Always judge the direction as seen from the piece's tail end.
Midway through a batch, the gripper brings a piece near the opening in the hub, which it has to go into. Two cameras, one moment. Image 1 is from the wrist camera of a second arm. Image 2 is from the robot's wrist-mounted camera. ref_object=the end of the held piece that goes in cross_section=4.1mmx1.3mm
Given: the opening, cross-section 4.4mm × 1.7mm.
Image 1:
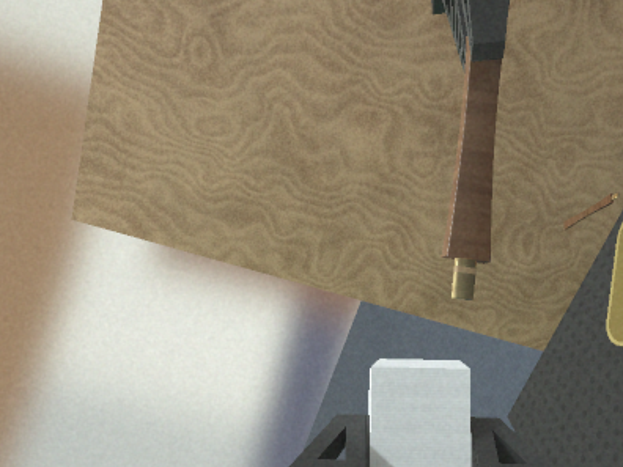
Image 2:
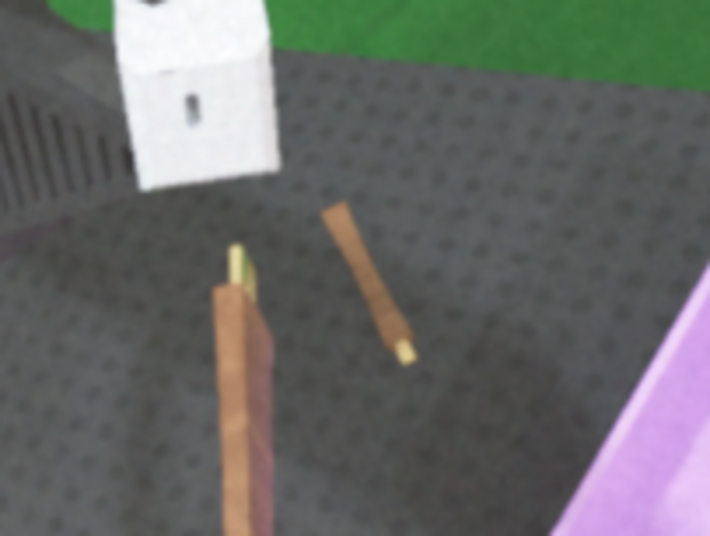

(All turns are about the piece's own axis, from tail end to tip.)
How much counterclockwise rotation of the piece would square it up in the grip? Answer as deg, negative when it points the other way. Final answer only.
-24.1
